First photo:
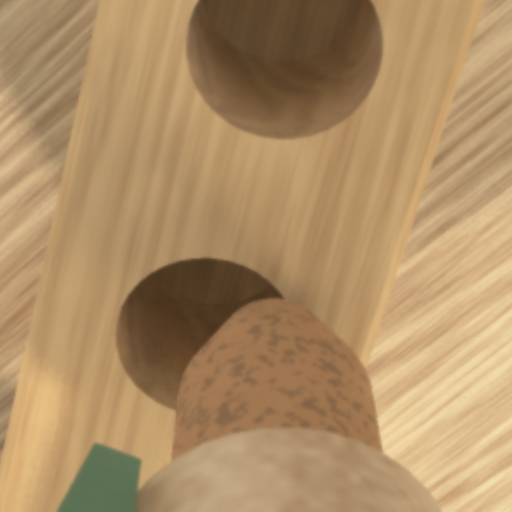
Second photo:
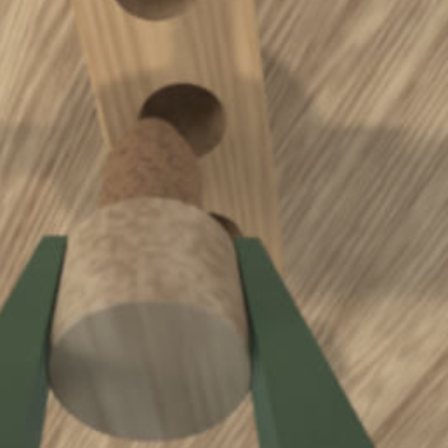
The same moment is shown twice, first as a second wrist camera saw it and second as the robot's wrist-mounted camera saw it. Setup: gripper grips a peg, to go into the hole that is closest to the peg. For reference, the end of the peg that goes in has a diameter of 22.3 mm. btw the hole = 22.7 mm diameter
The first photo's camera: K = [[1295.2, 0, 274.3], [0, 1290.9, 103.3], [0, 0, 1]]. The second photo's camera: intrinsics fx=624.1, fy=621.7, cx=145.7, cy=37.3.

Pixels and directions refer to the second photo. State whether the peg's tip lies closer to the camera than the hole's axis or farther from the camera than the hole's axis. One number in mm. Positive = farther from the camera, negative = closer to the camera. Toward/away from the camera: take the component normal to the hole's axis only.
+3
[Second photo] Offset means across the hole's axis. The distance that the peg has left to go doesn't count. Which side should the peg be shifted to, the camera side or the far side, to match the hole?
The camera side, 3 mm.
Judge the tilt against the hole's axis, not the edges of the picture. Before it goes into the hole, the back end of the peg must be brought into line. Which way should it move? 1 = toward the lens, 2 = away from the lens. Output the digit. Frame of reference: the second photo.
1
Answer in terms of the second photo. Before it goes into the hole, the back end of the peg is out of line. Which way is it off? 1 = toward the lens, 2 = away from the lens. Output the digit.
2
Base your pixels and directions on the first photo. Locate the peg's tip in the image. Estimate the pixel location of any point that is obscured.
(273, 347)
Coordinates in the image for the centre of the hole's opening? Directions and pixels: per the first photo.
(206, 338)
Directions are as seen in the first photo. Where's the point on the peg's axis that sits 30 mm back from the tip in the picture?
(278, 494)
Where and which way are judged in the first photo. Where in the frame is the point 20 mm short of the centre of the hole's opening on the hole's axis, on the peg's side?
(196, 432)
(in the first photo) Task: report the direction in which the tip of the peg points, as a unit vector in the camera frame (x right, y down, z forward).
[-0.02, -0.32, 0.95]
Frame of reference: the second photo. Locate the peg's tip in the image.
(152, 140)
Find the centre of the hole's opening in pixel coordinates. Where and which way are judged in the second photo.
(182, 122)
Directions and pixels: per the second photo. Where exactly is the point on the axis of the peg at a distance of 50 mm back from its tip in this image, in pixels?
(150, 294)
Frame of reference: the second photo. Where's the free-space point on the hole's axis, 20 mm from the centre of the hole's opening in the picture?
(186, 166)
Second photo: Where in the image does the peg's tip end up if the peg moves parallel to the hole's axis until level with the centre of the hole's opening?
(152, 135)
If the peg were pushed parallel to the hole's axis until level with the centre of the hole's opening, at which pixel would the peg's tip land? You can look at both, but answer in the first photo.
(273, 336)
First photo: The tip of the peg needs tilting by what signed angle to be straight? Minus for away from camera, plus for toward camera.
+1.9°
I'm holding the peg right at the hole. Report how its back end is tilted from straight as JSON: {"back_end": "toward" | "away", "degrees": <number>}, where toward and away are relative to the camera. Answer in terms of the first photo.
{"back_end": "toward", "degrees": 1.9}
